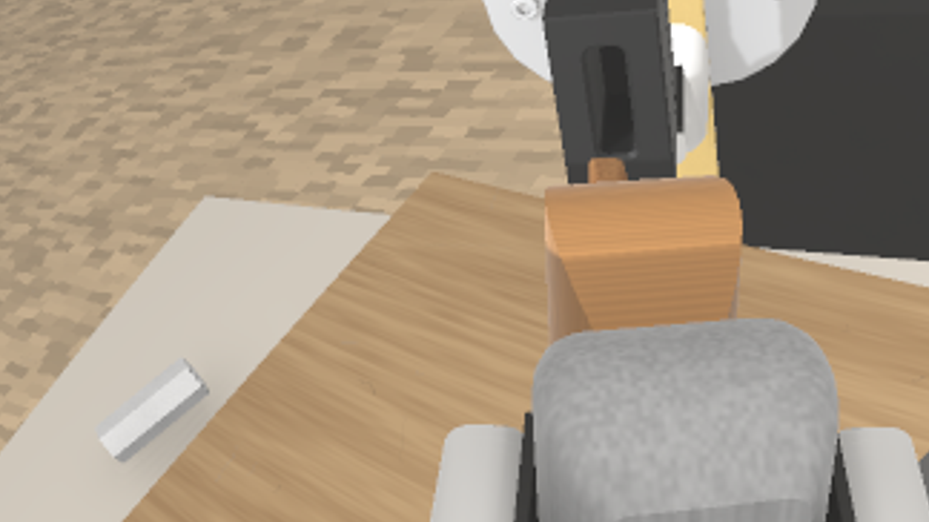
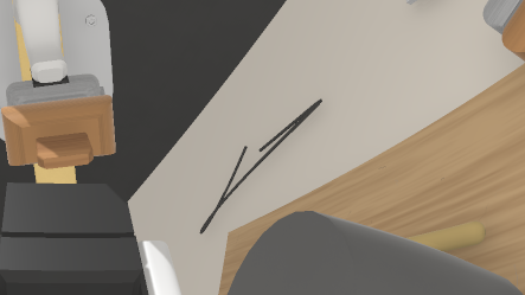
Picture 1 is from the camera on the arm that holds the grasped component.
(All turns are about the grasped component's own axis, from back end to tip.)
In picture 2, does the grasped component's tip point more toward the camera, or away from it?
toward
